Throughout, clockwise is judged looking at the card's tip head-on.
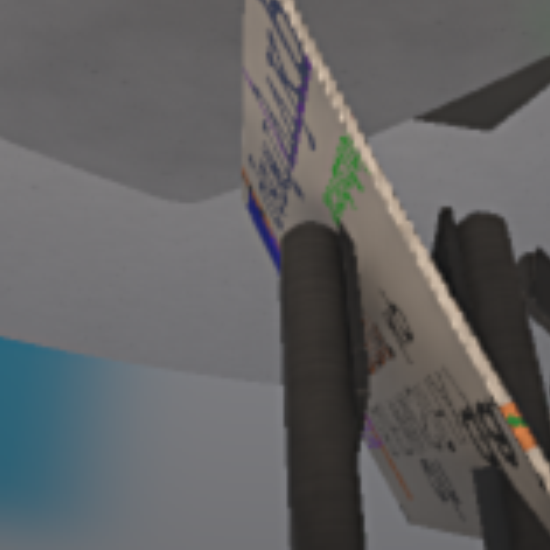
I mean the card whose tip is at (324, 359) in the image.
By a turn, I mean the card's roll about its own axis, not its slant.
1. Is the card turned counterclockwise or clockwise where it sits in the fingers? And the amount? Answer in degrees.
Clockwise, 23 degrees
